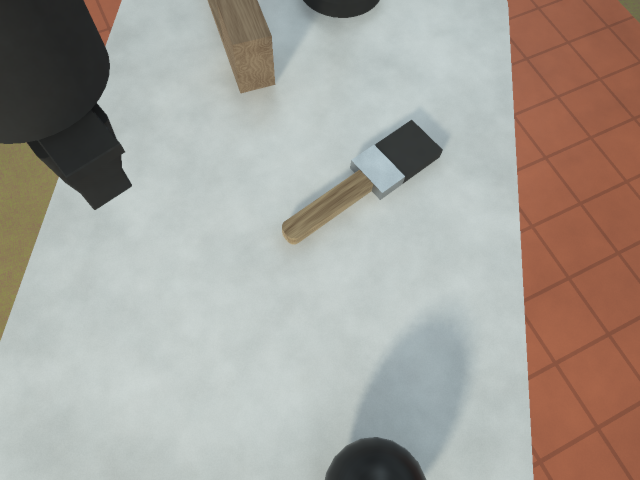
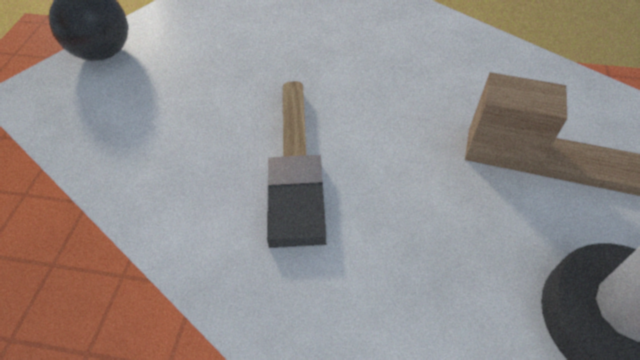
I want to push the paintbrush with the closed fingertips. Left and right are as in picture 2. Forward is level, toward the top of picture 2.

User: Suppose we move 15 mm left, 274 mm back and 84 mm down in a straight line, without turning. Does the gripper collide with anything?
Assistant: No
